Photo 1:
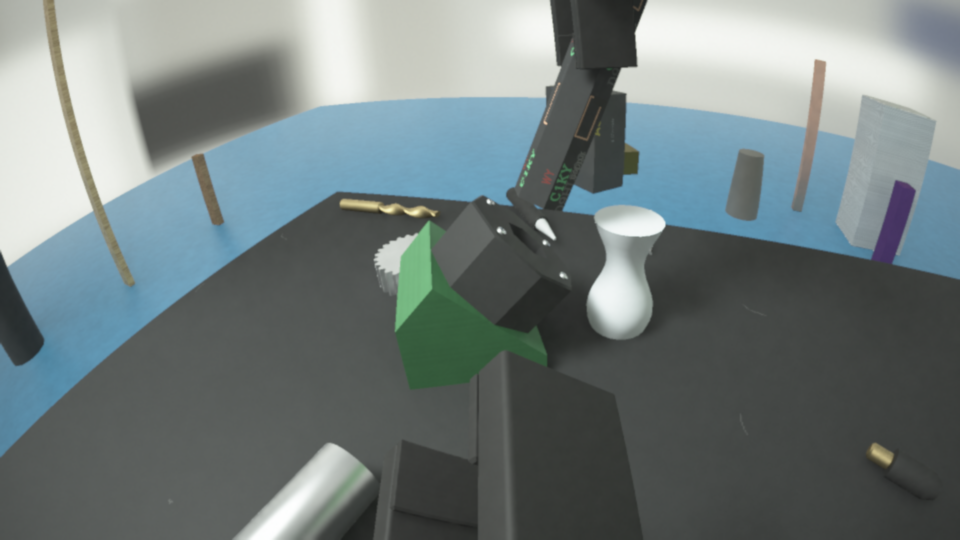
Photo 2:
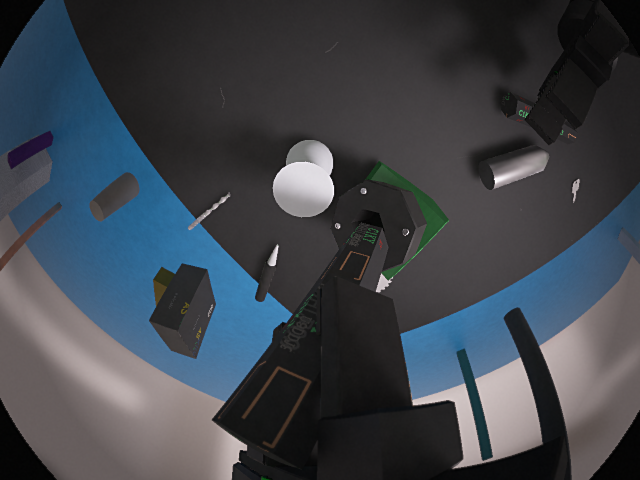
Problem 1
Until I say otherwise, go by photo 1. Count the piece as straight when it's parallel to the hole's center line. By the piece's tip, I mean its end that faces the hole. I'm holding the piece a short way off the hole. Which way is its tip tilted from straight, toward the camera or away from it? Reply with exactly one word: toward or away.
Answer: away

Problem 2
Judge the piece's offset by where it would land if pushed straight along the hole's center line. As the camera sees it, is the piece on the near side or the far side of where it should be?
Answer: the near side

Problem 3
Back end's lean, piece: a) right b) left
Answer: b

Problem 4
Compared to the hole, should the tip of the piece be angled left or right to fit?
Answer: Left.

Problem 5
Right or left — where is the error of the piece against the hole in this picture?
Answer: Left
